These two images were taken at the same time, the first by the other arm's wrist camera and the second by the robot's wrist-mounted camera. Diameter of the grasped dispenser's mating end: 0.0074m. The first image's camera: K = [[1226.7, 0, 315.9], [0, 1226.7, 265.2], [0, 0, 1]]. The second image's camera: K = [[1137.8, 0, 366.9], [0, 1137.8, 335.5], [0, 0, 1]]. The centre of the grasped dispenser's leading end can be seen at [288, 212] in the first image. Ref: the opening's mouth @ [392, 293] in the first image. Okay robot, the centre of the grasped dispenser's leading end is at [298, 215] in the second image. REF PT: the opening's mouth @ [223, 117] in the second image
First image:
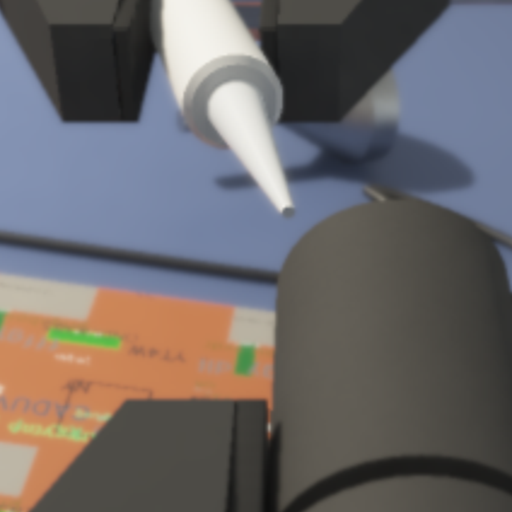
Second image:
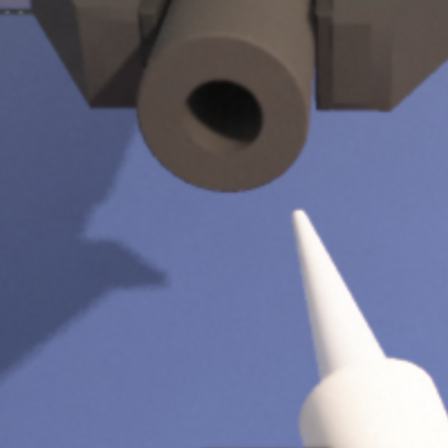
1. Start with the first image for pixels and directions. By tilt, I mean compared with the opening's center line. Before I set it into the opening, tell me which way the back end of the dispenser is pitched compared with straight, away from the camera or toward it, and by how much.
Away from the camera by 6°
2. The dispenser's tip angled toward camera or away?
toward
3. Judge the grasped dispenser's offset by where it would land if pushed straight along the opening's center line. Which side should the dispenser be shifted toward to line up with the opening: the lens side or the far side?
the lens side
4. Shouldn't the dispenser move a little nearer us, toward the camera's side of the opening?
Yes
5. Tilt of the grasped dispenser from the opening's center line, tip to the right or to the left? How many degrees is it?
Right, 14 degrees
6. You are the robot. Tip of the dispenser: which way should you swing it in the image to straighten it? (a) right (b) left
b
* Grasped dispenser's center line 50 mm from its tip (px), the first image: [207, 52]
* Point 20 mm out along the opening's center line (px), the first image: [382, 175]
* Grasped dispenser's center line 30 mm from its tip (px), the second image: [365, 404]
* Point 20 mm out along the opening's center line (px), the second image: [205, 196]
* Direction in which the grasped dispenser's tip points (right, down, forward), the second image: [-0.25, -0.66, 0.71]
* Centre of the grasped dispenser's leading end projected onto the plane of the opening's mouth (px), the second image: [304, 142]
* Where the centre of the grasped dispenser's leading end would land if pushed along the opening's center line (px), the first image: [285, 321]
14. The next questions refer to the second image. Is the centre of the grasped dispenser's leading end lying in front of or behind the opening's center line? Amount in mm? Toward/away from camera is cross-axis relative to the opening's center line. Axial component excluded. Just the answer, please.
Behind, 2 mm
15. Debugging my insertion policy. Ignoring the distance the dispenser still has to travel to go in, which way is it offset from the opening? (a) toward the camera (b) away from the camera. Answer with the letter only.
b
